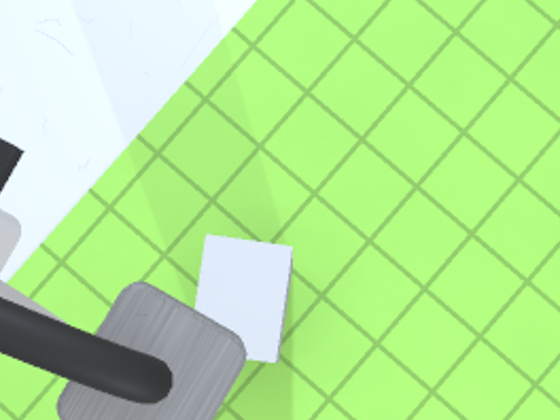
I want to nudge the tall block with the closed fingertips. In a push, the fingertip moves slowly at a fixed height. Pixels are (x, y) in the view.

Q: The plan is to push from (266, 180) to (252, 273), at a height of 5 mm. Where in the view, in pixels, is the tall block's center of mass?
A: (245, 304)

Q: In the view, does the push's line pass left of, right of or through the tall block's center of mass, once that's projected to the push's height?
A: Through it

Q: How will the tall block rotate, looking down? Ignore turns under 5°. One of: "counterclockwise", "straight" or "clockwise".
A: straight
